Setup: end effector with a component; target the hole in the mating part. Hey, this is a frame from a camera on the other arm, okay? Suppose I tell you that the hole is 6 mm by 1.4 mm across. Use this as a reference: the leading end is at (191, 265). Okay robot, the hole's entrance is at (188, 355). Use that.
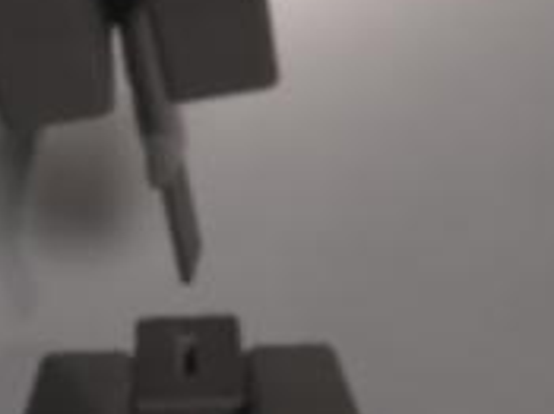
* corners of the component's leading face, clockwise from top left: (191, 246), (202, 246), (192, 285), (180, 285)
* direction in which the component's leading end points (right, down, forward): [0.17, 0.90, 0.40]
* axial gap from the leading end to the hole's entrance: 6.3 mm
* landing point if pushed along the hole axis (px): (193, 321)

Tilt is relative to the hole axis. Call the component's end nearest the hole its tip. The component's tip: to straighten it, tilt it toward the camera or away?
Toward, by 14°.

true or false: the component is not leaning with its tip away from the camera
false

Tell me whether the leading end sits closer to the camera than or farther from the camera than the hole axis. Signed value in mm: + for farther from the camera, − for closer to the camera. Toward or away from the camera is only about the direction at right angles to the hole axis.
6.2

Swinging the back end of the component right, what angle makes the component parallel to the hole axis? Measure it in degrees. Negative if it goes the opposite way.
8

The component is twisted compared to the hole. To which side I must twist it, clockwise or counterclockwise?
Counterclockwise

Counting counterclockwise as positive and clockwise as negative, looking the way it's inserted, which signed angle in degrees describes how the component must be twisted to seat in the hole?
14°
